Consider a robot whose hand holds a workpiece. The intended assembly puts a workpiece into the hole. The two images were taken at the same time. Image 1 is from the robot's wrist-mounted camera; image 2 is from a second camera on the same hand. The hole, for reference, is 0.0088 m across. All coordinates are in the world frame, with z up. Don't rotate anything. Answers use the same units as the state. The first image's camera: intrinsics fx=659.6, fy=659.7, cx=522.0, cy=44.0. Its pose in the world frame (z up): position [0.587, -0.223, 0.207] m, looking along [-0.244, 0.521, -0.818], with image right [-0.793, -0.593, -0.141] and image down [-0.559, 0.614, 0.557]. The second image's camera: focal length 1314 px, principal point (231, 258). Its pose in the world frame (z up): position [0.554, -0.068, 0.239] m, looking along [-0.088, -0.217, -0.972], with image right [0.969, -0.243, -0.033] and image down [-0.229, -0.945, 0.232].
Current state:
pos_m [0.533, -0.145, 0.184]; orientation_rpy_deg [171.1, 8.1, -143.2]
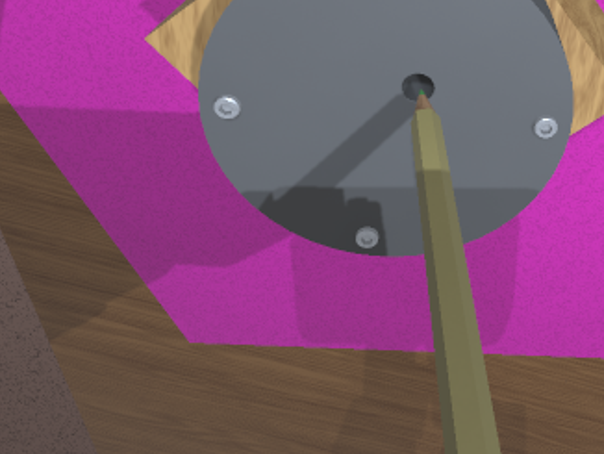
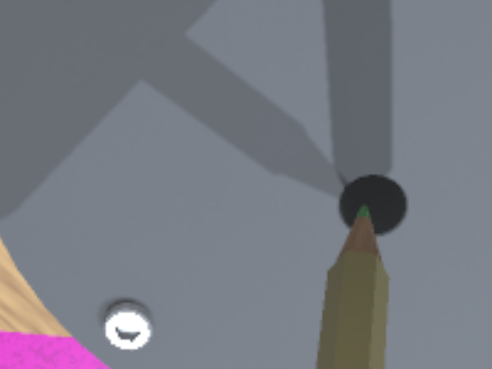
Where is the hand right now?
[0.533, -0.145, 0.184]
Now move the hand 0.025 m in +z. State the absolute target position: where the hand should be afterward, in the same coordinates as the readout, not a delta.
[0.533, -0.145, 0.209]
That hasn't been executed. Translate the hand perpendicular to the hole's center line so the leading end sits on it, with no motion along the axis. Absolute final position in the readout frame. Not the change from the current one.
[0.534, -0.145, 0.184]
